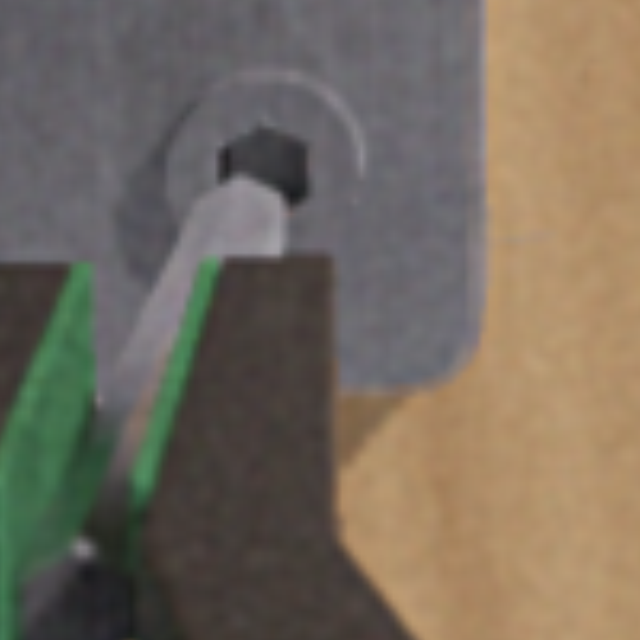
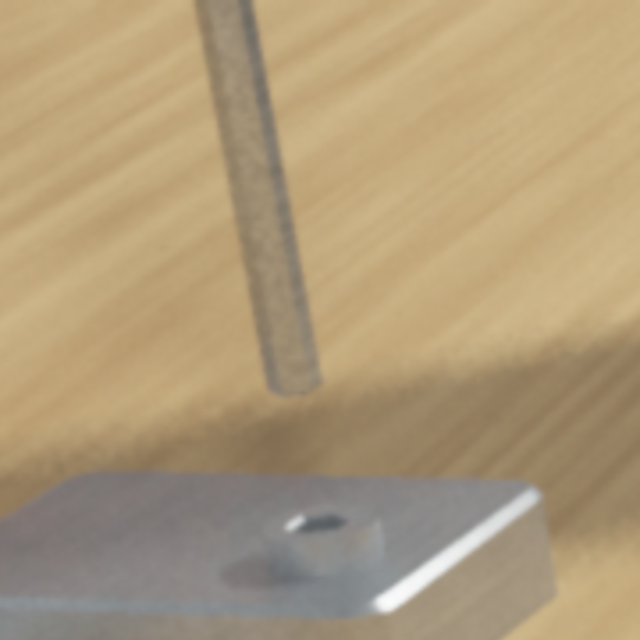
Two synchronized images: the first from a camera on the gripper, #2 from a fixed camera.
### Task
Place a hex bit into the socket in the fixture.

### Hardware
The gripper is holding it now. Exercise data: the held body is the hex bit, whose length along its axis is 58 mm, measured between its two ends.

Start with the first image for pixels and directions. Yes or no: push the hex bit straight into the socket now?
Yes. It's lined up and straight, so slide it straight in.

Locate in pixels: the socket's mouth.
(263, 175)

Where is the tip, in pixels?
(241, 221)

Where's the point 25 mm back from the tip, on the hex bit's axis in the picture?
(185, 354)

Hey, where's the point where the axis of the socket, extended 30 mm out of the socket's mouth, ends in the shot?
(200, 320)

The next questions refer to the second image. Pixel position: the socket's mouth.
(319, 522)

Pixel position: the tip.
(295, 389)

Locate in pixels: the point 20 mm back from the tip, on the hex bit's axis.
(251, 151)

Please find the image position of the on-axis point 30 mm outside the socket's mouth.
(253, 171)

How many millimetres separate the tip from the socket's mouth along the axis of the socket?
11.6 mm

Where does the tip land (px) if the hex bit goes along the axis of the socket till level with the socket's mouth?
(320, 522)

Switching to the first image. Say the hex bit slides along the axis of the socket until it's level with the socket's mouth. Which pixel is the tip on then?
(263, 170)
